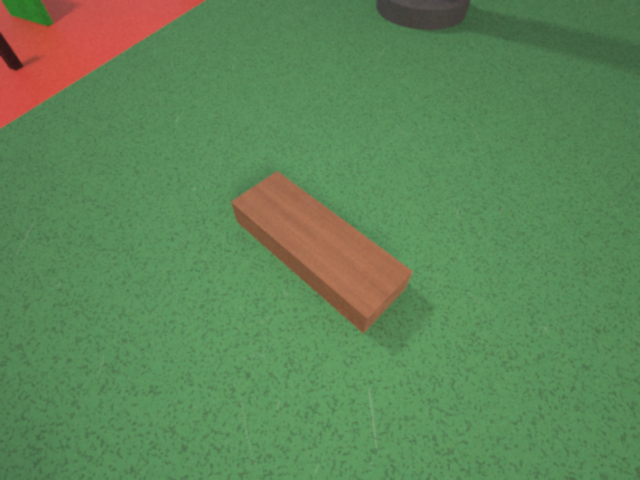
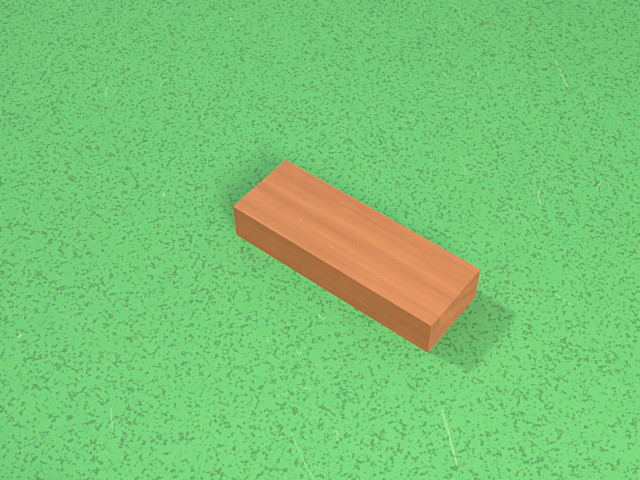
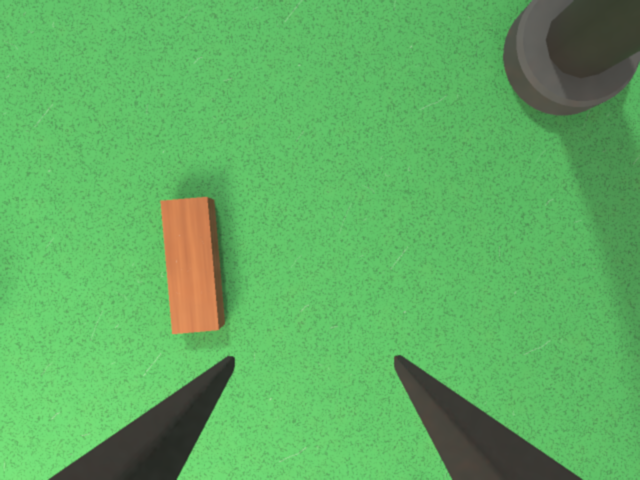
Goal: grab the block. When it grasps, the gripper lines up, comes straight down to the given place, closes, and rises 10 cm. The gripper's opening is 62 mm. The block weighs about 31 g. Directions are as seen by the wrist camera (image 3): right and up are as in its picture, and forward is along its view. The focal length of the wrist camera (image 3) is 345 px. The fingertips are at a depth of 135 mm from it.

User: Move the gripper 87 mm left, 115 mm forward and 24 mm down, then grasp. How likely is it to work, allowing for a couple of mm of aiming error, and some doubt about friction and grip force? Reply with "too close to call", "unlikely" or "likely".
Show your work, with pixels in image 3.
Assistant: Open fingertips: (152, 339) and (239, 338)
Their height above the table: 7 mm
Way in: clear.
Between the pads: nothing. They close 3 mm to the side of it.
Answer: unlikely
